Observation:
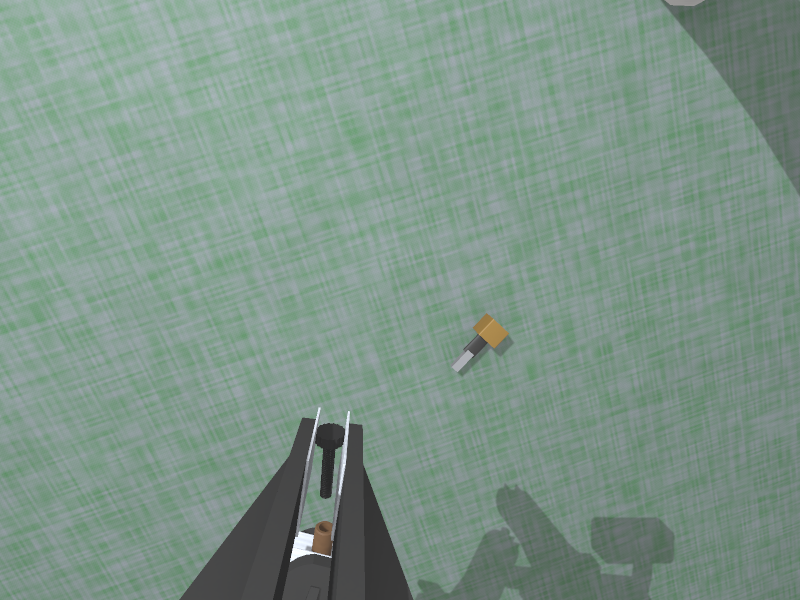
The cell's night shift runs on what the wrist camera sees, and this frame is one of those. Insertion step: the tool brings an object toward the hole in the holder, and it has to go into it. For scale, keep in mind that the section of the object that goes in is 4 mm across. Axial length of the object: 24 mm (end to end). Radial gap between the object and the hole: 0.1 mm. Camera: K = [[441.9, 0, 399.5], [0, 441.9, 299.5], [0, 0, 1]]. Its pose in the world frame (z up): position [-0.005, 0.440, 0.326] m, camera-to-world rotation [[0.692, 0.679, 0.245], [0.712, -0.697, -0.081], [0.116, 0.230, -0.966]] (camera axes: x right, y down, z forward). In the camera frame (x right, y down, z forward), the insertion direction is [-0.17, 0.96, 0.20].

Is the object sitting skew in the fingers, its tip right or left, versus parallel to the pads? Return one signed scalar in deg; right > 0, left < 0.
4

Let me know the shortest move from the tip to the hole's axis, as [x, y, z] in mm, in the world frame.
[1.2, 0.9, 0.1]

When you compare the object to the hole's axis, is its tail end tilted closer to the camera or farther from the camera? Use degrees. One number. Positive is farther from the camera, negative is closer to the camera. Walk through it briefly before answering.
If it were straight, the object would be seen about 54° from end-on
It's seen about 50° from end-on
Its tail end leans 54 - 50 = 4° closer to the camera, so its tip points farther from the camera
Answer: -4

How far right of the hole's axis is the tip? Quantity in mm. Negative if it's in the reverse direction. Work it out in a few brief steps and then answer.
Tip at (325, 494), hole at (325, 527)
Gap along the axis ≈ 12.2 mm
Pushed straight in, it lands at (320, 526)
Its miss has a component of 4.6 px left
Scale that way ≈ 2.99 px/mm
Offset = 4.6 / 2.99 = 1.5 mm
Answer: -1.5

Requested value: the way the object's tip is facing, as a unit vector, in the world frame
[0.64, -0.77, -0.06]

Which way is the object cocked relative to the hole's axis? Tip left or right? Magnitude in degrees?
right, 4°
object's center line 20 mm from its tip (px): (329, 442)
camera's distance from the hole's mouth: 16.9 cm
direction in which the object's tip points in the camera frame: [-0.11, 0.96, 0.27]
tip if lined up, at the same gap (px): (330, 495)
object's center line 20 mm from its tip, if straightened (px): (334, 440)
